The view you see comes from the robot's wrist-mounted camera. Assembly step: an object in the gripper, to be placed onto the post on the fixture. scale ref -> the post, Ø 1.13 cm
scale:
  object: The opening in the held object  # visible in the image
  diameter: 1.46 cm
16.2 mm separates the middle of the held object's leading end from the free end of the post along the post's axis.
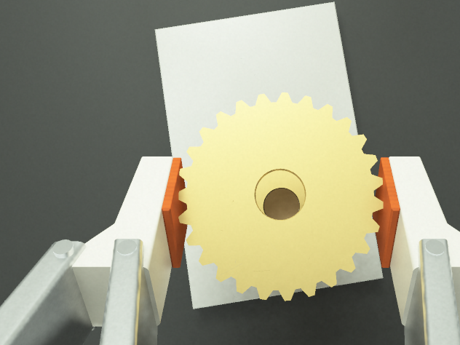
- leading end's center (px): [280, 195]
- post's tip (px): [281, 206]
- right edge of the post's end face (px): [299, 206]
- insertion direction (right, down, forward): [0.00, 0.12, 0.99]
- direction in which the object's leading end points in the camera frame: [0.00, 0.12, 0.99]
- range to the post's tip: 18.6 cm
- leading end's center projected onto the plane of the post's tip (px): [280, 195]
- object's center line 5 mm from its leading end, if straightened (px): [280, 194]

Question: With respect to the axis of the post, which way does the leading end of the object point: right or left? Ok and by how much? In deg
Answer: 0.0 degrees

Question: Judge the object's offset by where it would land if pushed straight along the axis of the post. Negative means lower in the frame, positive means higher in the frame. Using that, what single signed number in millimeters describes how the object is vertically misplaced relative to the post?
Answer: +3 mm

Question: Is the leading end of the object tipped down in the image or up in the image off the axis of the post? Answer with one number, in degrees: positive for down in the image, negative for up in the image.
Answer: 0.0
